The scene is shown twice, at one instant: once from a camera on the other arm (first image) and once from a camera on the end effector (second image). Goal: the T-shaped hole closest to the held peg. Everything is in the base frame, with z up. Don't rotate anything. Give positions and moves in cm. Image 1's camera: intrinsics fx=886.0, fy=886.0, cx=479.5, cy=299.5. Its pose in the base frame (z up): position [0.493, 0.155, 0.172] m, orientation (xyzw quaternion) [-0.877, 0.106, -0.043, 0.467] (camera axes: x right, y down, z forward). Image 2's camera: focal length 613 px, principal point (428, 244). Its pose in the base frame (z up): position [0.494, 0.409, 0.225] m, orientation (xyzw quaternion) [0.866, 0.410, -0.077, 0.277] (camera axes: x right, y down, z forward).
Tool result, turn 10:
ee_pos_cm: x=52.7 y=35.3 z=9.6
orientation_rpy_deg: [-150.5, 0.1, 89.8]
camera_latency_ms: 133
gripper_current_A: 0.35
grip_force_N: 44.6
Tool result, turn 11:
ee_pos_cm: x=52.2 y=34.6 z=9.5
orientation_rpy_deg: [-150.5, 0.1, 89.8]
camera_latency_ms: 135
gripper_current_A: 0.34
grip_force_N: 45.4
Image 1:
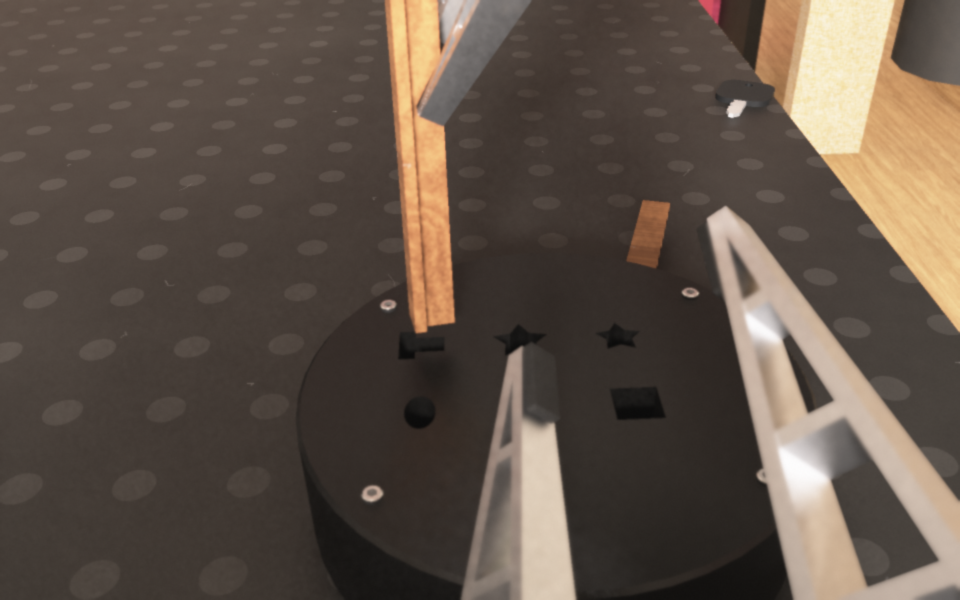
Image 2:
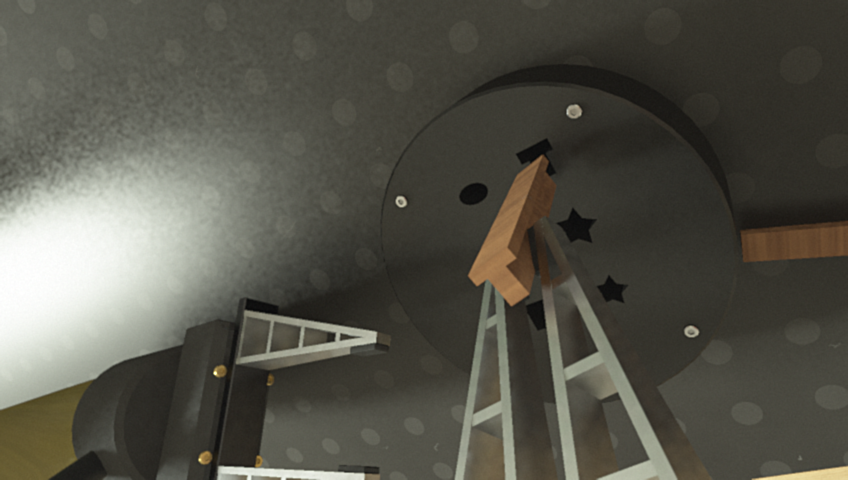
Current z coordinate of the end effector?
9.5 cm

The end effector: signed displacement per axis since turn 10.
x=-0.5 y=-0.7 z=-0.1

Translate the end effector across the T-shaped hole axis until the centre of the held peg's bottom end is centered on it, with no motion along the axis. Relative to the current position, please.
x=-0.3 y=0.0 z=0.0

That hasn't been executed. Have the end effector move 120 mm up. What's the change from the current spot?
x=0.0 y=0.0 z=12.0
